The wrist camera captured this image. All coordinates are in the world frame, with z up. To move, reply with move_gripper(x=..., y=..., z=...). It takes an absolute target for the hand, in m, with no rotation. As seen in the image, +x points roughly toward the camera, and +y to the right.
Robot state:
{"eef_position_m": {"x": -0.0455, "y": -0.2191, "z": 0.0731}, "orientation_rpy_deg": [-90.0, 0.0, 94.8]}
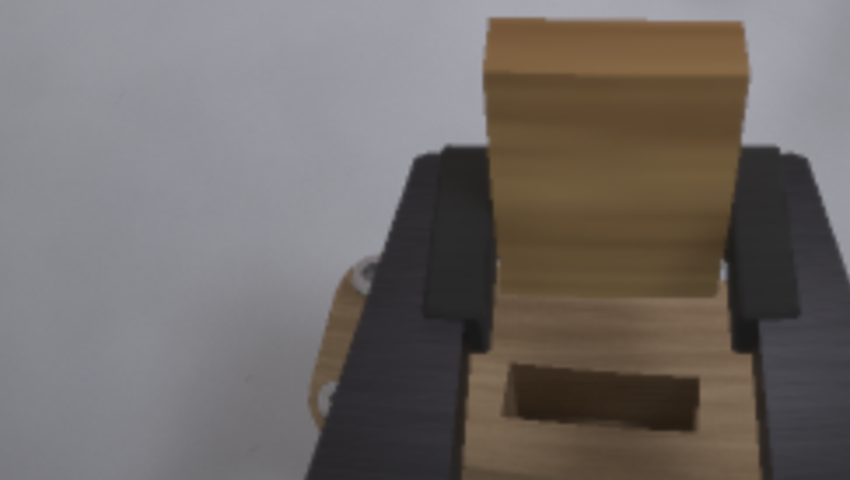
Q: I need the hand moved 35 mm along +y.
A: move_gripper(x=-0.0455, y=-0.1841, z=0.0731)

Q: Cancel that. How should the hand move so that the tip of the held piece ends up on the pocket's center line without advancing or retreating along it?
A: move_gripper(x=-0.0398, y=-0.2196, z=0.0731)
